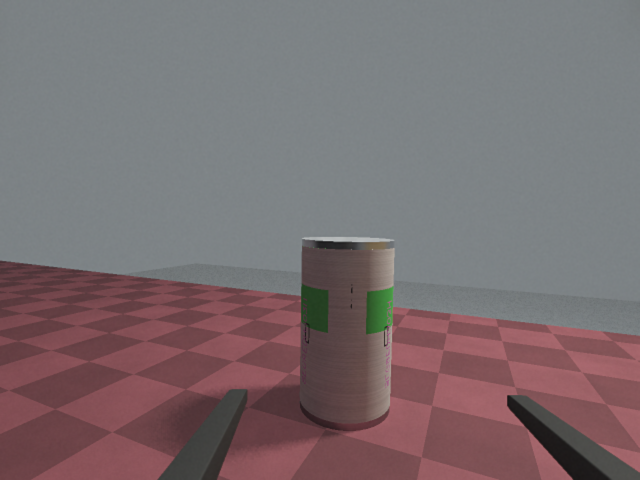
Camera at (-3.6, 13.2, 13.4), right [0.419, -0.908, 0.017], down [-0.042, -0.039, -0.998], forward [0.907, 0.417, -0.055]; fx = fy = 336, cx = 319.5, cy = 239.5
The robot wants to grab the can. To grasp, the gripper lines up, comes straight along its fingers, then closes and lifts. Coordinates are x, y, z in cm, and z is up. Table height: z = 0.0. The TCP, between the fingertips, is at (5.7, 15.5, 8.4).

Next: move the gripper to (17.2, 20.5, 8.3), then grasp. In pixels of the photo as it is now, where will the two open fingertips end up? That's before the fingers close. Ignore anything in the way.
(293, 298) and (407, 300)

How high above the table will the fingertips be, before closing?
8.3 cm

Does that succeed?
No.

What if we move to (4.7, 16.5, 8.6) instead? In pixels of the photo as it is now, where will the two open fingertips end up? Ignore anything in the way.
(196, 393) and (469, 399)

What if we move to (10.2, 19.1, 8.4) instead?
(244, 331) and (409, 334)
